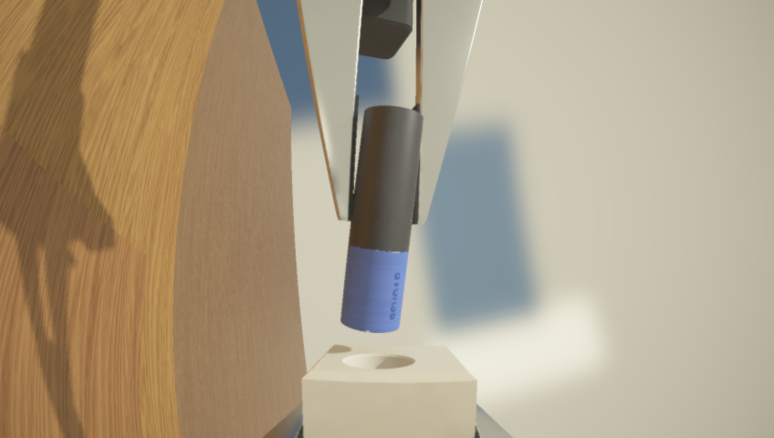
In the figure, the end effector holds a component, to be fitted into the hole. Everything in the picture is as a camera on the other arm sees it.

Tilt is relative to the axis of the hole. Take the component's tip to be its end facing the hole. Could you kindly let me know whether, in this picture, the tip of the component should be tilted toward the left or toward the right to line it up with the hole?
The tip should be tilted toward the right.
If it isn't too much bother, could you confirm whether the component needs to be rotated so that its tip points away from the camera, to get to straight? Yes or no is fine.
No
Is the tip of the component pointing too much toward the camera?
No
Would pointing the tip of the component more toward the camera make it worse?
No
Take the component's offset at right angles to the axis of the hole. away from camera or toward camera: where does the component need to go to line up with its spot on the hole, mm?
toward camera, 13.0 mm
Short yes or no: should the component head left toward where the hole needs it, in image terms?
No
